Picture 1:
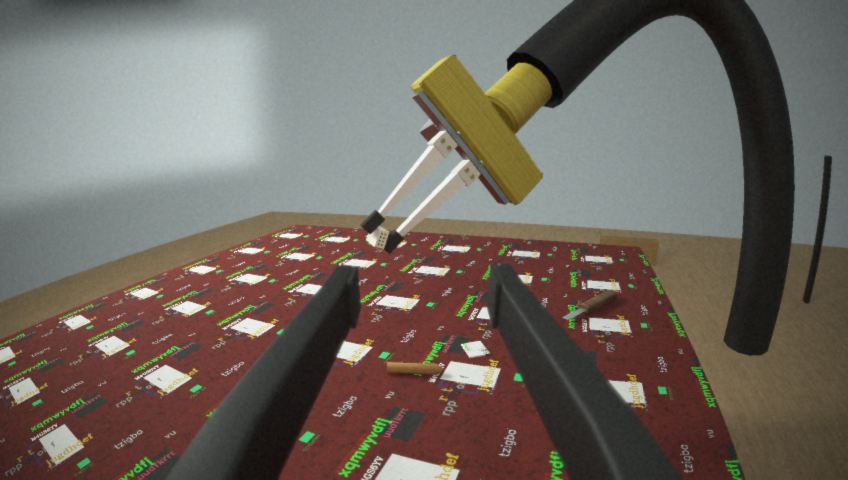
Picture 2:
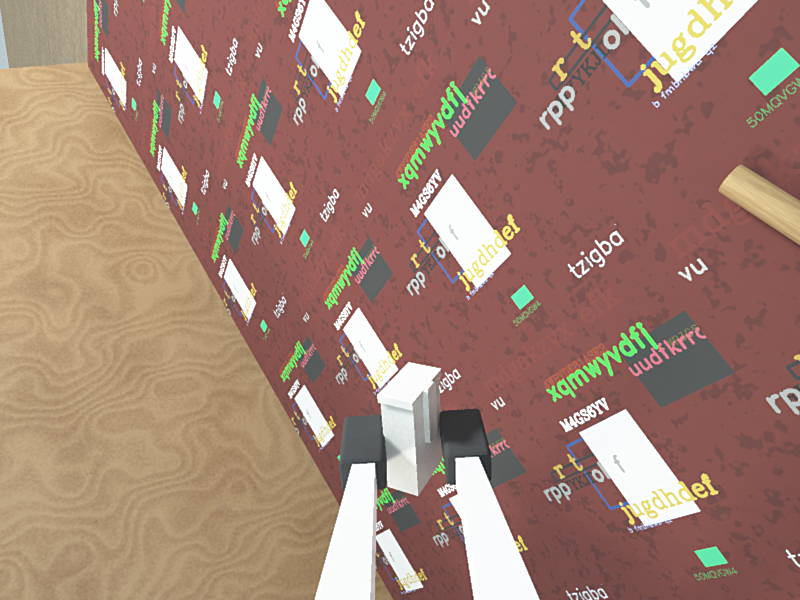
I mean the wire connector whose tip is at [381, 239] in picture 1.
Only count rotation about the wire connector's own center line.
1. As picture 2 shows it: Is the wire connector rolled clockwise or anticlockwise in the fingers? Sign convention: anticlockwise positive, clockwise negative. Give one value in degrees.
-28
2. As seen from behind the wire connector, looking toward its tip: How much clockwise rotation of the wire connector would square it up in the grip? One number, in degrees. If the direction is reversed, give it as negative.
-28
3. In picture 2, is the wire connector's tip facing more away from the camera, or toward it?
Away
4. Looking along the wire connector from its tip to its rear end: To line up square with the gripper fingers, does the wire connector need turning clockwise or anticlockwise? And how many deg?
Clockwise, 28°
